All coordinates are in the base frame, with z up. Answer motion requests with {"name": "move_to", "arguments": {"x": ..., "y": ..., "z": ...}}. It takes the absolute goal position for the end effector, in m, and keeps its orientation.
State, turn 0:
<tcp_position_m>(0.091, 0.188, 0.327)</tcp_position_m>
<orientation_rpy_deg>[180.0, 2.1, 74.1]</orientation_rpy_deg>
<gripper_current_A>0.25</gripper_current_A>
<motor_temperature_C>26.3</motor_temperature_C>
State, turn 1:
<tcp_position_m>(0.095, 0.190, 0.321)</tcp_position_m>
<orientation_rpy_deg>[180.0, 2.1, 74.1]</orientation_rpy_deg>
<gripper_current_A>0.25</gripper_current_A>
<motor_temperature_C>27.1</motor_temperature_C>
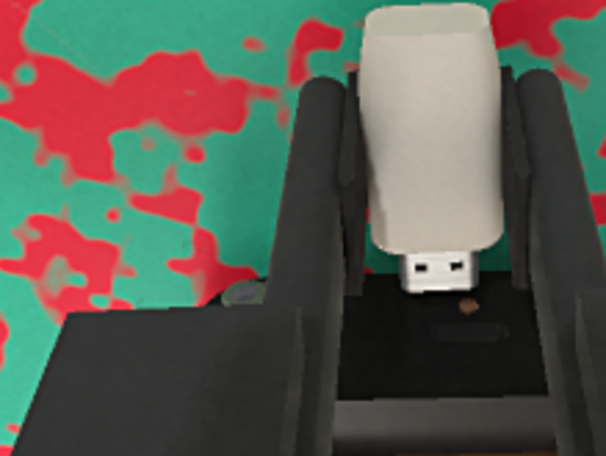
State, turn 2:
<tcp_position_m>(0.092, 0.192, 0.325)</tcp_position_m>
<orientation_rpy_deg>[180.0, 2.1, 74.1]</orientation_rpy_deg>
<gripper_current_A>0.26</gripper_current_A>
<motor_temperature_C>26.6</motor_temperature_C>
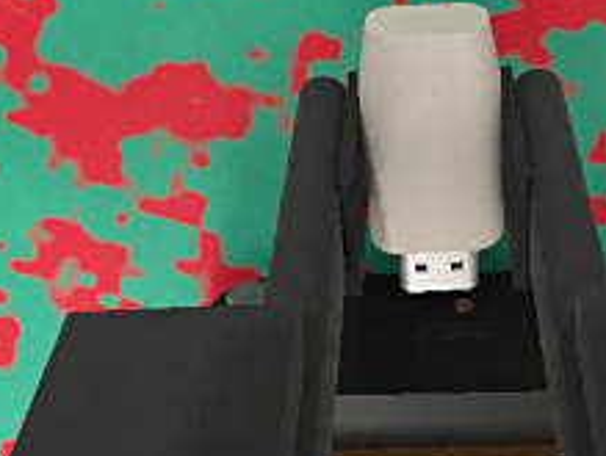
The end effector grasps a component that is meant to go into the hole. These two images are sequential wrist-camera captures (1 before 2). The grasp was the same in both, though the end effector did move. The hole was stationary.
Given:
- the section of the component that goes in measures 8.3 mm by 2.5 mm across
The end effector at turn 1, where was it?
(0.095, 0.190, 0.321)

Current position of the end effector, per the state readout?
(0.092, 0.192, 0.325)

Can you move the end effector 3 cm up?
{"name": "move_to", "arguments": {"x": 0.092, "y": 0.192, "z": 0.355}}
